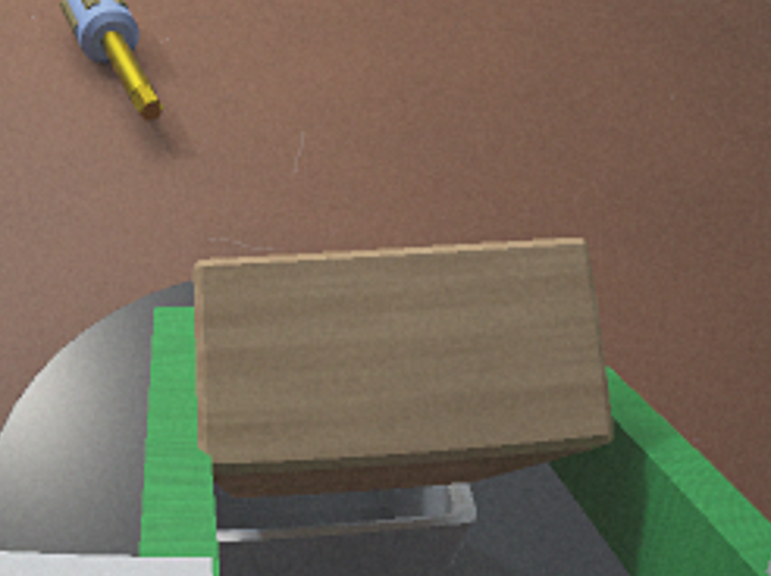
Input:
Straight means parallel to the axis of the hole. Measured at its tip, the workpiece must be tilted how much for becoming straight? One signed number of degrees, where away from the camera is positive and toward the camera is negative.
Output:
-32°
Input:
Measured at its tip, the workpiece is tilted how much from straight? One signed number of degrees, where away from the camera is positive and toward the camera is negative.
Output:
+32°
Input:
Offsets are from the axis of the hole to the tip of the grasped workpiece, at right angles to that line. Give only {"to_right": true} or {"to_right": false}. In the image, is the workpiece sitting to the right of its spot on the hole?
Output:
{"to_right": true}
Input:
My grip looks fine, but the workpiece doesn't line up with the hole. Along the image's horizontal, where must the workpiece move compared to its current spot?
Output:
To the left of it.
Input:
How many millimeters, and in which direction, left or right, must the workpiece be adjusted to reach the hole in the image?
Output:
3 mm, left
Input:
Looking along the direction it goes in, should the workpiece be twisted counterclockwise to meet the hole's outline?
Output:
Yes.
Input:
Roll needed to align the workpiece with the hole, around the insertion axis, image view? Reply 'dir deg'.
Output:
ccw 3
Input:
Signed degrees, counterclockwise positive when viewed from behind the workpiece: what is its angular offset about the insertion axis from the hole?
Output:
-3
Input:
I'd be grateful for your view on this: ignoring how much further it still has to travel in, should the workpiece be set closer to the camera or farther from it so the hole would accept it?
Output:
closer
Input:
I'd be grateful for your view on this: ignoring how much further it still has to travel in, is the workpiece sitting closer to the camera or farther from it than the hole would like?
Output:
farther
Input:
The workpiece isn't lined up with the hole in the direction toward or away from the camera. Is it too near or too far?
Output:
Too far
